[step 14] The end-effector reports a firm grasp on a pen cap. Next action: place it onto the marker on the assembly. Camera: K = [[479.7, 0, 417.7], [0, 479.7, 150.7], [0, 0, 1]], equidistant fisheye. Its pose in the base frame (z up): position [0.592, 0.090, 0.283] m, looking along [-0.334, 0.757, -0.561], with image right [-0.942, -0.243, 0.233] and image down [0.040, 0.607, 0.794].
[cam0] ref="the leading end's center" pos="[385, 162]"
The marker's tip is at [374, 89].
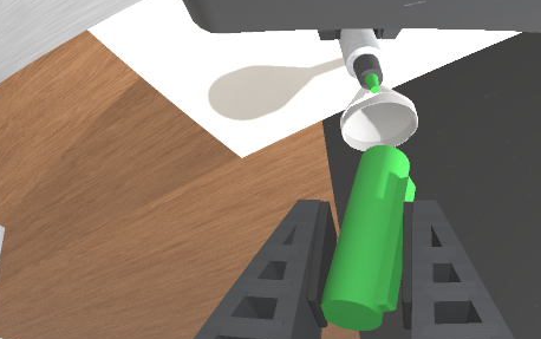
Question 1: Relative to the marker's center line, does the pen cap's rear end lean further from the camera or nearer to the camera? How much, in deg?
nearer, 7°
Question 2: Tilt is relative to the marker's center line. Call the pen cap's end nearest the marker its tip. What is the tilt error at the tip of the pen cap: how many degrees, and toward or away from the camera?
7° away from the camera
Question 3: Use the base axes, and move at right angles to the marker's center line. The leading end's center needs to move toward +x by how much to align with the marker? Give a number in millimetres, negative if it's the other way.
-3
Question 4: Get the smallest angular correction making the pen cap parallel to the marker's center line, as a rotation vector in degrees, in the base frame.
[2, -22, -4]
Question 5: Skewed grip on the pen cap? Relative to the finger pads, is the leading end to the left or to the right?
right
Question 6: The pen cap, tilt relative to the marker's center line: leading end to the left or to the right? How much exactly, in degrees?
right, 21°
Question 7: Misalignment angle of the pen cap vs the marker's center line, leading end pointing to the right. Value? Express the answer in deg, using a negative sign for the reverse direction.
+21
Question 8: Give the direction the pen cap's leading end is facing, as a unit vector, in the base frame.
[-0.38, 0.13, -0.92]
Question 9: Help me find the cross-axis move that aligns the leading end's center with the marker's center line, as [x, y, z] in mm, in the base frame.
[-3.4, -0.5, -0.1]
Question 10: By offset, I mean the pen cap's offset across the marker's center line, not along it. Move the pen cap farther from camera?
Yes
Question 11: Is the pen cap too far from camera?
No
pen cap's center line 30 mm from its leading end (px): [359, 276]
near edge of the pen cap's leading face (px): [379, 144]
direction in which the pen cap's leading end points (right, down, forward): [0.11, -0.67, 0.74]
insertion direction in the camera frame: [-0.27, -0.67, 0.69]
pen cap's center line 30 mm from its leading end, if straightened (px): [423, 276]
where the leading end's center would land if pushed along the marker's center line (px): [362, 91]
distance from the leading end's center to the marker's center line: 3 mm
